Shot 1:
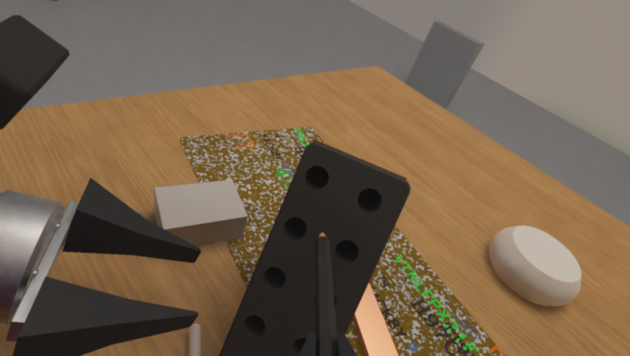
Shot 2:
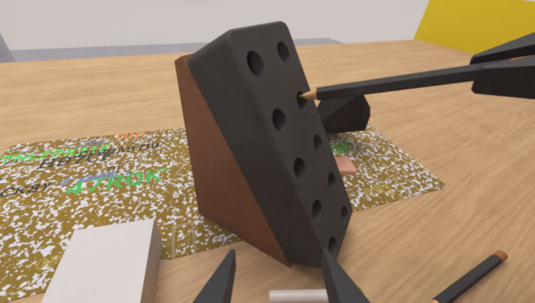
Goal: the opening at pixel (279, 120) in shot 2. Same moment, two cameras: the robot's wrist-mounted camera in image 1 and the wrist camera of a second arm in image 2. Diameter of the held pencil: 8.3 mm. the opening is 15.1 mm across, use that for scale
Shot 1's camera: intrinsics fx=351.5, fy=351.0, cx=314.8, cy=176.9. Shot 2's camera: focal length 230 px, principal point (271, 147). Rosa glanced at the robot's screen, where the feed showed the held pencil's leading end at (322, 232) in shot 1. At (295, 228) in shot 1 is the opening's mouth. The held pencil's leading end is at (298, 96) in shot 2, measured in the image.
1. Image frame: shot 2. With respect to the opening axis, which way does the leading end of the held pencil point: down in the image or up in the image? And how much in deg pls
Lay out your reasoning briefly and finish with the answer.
Leading end at (298, 96)
50 mm back along its center line: (385, 84)
If it were straight, that would be at (382, 70)
The difference has a component of 14.4 px down in the image
At about 1.9 px/mm, that's 14.4 / 1.9 = 7.6 mm
Its tail end leans asin(7.6 / 50) = 9° that way, so its leading end points up in the image
Answer: Up, 9°
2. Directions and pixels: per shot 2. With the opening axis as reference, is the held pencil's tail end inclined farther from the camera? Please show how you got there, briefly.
If it were straight, the held pencil would be seen about 62° from end-on
It's seen about 75° from end-on
Its tail end leans 75 - 62 = 13° farther from the camera, so its leading end points closer to the camera
Answer: Yes
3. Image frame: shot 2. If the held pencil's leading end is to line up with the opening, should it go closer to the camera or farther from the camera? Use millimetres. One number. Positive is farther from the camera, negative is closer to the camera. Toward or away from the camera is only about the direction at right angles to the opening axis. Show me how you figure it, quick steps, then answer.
Shot 2: leading end at (298, 96), opening at (279, 120)
Shot 1: leading end at (322, 232), opening at (295, 228)
Let g be the gap along the axis, d the offset away from shot 2's camera, and s the offset downward in shot 2
s ≈ -10.9 mm
In shot 2 it looks 15.7 mm out along the axis: 0.83 g + 0.56 d + 0.03 s = 15.7
In shot 1 it looks 14.4 mm across the axis (right is positive): 1.0 d + 0.01 s = 14.4
Solving: g = 9.5 mm, d = 14.5 mm
Answer: -14.5
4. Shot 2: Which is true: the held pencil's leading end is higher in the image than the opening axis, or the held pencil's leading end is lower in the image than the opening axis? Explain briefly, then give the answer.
Leading end at (298, 96), opening at (279, 120)
Gap along the axis ≈ 9.4 mm
Pushed straight in, it lands at (286, 100)
Its miss has a component of 17.0 px up in the image
Scale that way ≈ 1.57 px/mm
Offset = 17.0 / 1.57 = 10.8 mm
Answer: Higher
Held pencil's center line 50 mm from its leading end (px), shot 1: (324, 281)
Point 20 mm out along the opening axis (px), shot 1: (289, 236)
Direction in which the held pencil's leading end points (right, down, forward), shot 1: [0.00, -0.32, 0.95]
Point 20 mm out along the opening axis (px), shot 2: (307, 113)
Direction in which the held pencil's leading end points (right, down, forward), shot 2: [-0.92, 0.05, 0.39]
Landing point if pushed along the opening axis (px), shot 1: (323, 228)
